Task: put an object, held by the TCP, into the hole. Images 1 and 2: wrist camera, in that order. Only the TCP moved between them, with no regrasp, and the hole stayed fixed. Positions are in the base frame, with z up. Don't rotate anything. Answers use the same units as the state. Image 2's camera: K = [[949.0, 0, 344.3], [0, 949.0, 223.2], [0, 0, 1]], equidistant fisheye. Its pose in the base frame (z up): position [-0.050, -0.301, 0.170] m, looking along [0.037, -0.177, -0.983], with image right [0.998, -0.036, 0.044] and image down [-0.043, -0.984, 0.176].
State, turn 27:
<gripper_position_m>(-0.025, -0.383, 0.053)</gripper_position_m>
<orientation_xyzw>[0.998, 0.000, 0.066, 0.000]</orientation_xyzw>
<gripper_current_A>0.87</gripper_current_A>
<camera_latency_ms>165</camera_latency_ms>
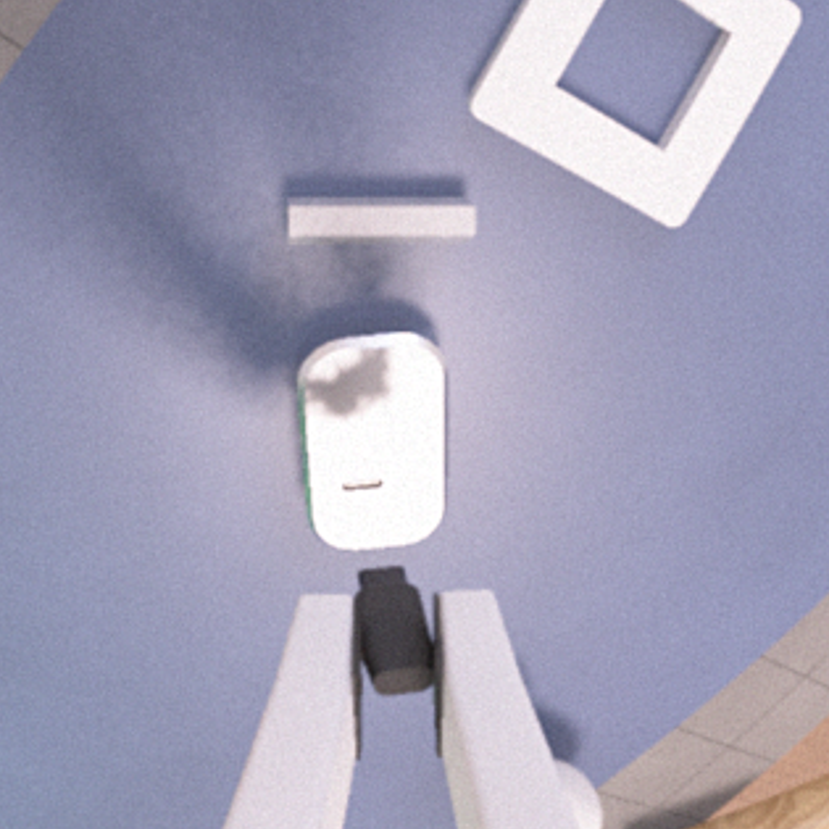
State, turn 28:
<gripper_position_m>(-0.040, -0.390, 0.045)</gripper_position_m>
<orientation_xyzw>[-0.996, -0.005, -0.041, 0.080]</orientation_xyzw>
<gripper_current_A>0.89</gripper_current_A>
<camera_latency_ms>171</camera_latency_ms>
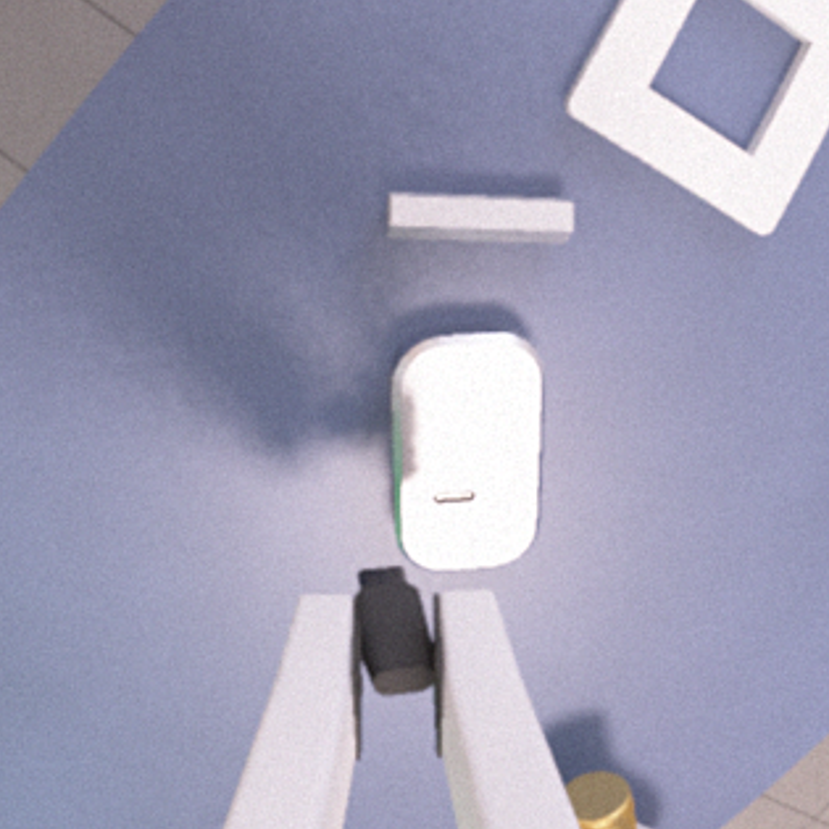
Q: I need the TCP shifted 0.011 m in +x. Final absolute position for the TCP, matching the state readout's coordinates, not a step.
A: (-0.029, -0.390, 0.045)
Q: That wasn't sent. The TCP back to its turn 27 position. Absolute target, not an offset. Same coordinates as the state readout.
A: (-0.025, -0.383, 0.053)
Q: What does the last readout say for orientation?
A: [-0.996, -0.005, -0.041, 0.080]
